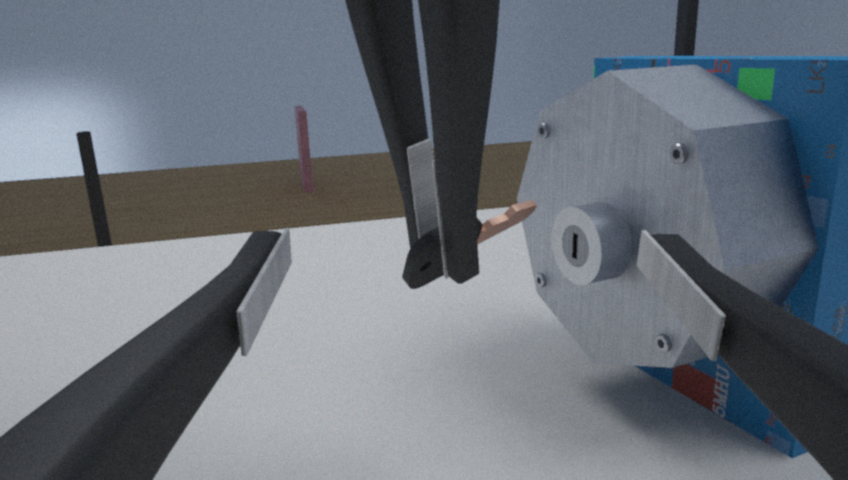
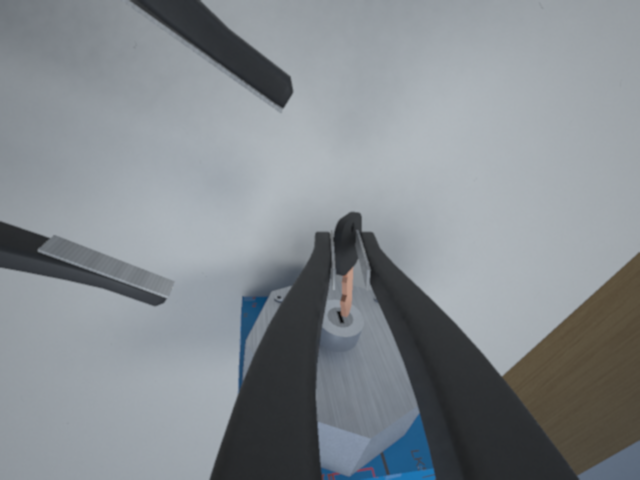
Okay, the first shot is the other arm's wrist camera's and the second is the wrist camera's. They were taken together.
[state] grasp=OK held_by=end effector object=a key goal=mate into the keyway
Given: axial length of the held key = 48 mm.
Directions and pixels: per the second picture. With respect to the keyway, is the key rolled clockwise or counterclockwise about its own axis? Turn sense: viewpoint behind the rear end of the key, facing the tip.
Clockwise
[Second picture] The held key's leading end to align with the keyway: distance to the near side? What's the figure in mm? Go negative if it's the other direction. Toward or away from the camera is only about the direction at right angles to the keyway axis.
-20
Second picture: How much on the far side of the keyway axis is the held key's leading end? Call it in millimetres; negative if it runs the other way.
-20
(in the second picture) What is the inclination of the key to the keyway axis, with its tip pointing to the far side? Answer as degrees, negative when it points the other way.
-8
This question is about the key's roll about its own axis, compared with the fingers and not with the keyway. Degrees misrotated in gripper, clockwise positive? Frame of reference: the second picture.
+26°
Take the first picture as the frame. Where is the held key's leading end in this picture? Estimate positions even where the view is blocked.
[533, 205]
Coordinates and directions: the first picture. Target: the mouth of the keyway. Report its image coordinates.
[575, 246]
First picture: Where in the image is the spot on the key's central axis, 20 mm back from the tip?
[484, 230]
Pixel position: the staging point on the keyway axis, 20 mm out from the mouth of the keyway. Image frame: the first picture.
[525, 255]
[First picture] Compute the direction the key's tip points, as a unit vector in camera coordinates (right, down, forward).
[0.81, -0.40, 0.42]
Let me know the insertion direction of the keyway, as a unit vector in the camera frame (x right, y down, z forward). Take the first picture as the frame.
[0.91, -0.16, 0.38]
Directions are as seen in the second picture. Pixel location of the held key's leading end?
[345, 315]
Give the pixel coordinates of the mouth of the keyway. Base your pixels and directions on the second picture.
[340, 317]
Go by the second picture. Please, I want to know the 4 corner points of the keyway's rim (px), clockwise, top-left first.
[336, 311], [340, 311], [344, 323], [340, 323]
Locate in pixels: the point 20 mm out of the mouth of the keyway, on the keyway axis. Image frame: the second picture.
[348, 290]
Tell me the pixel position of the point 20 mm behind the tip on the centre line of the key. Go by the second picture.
[346, 276]
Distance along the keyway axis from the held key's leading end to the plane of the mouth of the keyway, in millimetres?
22 mm
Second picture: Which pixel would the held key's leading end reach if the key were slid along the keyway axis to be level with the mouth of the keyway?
[335, 346]
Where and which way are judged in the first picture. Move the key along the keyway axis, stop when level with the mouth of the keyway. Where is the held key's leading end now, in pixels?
[591, 195]
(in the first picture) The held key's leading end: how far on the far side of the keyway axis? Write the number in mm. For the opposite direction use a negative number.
-13
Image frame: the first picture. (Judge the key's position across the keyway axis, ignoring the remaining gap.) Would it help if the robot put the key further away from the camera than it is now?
Yes
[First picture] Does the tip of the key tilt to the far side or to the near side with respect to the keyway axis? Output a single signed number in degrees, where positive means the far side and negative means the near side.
4
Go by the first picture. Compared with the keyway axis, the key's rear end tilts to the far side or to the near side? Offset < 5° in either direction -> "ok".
ok
